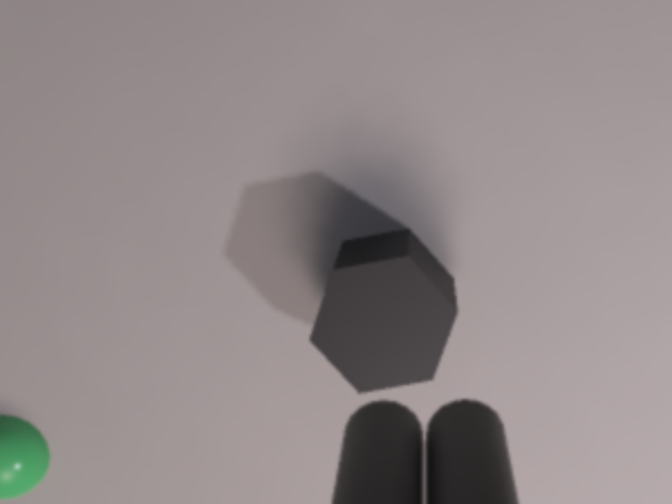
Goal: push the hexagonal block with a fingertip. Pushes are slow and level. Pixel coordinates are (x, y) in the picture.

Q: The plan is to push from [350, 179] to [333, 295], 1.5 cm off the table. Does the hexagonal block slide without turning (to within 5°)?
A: No.
